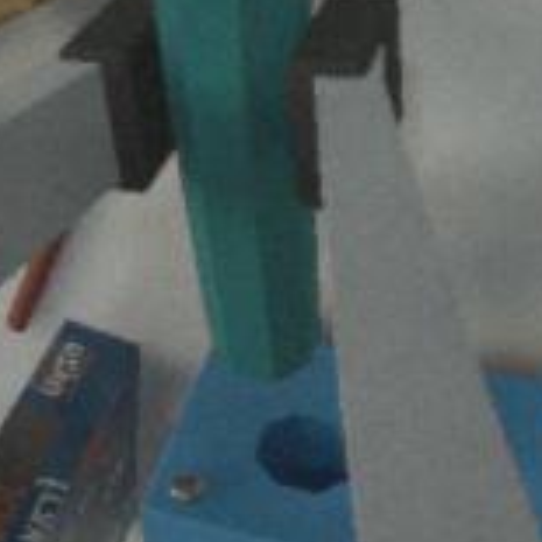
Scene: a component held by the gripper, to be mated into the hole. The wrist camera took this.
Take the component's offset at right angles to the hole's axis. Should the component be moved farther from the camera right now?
No

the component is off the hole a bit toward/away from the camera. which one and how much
away, 8 mm

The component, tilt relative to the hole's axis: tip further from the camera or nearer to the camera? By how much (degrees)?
15 degrees further

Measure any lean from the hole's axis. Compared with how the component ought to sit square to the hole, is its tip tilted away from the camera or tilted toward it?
Away from the camera

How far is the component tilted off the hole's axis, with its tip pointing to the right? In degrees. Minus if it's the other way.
5

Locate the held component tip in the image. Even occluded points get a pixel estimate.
[266, 335]

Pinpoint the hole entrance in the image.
[307, 451]

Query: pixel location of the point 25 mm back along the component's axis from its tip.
[253, 230]

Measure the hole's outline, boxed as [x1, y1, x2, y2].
[255, 413, 360, 492]

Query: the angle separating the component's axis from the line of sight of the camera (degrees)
32

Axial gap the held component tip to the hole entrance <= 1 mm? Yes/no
no

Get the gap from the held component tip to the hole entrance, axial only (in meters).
0.017

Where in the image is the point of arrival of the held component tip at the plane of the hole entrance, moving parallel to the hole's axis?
[263, 411]
